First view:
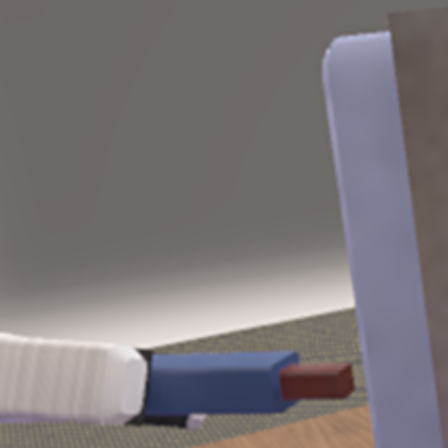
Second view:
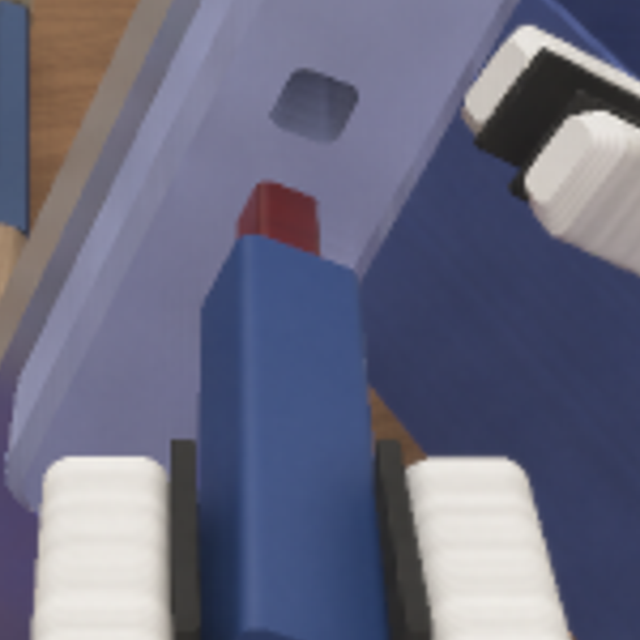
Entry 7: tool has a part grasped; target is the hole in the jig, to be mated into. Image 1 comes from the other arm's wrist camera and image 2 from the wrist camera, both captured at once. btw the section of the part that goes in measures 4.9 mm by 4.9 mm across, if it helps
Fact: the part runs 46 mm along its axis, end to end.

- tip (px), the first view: [347, 381]
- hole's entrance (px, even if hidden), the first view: [389, 351]
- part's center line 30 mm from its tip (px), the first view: [177, 384]
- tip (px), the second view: [277, 212]
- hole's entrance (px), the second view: [314, 106]
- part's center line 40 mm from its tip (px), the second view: [290, 612]
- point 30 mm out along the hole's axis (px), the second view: [330, 354]
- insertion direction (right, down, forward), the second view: [0.03, -0.47, 0.88]
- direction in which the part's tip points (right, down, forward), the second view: [0.03, -0.47, 0.88]
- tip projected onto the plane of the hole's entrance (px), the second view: [275, 152]
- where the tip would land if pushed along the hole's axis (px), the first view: [396, 380]
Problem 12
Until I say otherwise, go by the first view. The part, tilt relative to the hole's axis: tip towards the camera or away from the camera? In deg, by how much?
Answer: 0°
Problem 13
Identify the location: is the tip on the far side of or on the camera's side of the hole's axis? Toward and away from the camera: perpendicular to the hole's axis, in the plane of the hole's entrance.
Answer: far side
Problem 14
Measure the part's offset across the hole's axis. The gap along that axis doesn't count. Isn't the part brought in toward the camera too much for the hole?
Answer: No
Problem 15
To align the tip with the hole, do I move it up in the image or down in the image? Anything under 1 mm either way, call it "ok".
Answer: up
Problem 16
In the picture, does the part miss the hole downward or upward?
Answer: It misses downward in the picture.
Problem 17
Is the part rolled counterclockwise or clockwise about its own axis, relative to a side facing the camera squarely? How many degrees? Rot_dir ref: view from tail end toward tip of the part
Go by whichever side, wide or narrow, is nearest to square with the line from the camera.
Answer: Hard to tell from this view: somewhere between 46° clockwise and 14° clockwise. I'd look again from closer, or from another side.
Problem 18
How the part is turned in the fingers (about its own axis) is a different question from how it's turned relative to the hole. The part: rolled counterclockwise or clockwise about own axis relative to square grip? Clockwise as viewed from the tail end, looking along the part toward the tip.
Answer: clockwise
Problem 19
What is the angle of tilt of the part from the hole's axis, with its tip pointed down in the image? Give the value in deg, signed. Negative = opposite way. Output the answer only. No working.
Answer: 0
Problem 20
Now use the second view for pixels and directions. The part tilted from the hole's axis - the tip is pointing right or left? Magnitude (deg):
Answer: 0°
